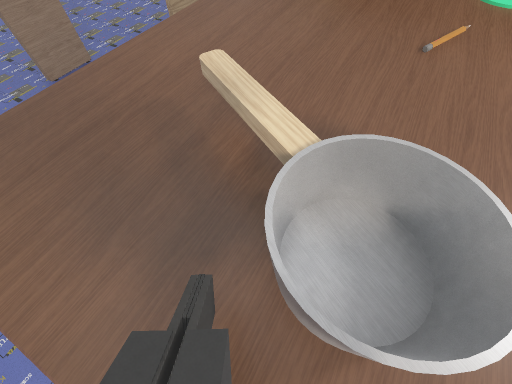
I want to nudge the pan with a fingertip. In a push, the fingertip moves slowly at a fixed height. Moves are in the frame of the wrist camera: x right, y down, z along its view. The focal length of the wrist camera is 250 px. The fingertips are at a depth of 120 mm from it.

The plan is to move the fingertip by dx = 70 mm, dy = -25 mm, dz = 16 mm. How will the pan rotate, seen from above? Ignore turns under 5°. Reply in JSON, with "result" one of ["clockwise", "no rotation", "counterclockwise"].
{"result": "no rotation"}
